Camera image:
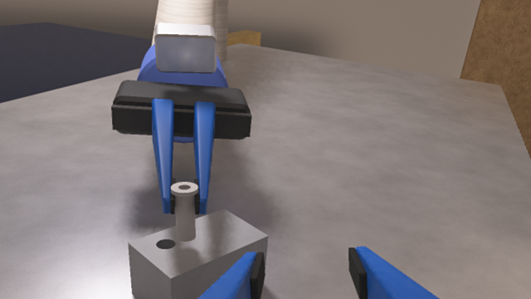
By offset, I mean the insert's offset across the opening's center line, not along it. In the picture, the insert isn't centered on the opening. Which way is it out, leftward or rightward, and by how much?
Rightward, 10 mm

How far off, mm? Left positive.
-10 mm

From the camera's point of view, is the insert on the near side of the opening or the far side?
The near side.

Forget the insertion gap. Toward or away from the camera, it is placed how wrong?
Too much toward the camera
